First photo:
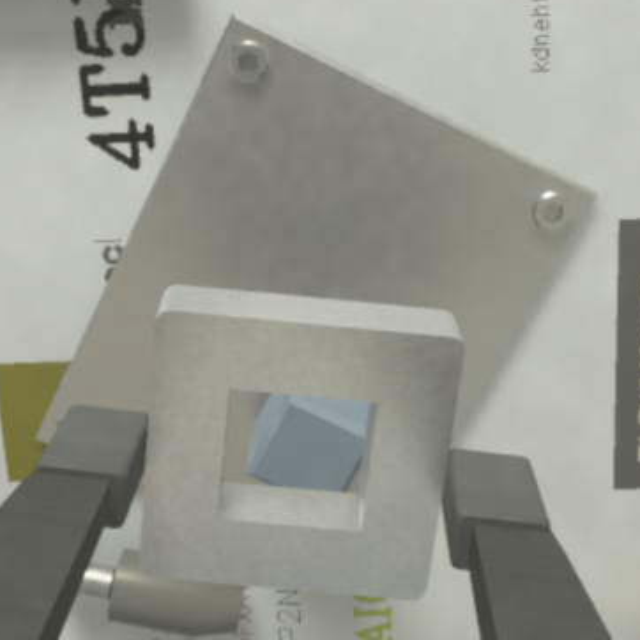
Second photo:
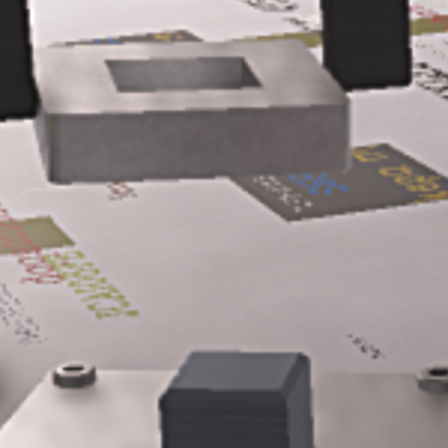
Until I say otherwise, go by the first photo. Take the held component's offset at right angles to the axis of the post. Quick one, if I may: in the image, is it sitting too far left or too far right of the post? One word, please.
left
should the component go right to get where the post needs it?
yes
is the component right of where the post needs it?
no
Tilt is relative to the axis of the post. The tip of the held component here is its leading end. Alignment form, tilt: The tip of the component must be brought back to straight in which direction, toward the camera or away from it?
The tip must be brought back 2° away from the camera.
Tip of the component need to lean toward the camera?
No
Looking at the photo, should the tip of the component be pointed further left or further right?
It should be pointed further right.
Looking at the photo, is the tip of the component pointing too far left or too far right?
It's pointing too far left.
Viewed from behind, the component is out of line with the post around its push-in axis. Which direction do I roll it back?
Clockwise
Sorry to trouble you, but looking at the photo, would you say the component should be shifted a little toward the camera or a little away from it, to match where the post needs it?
away
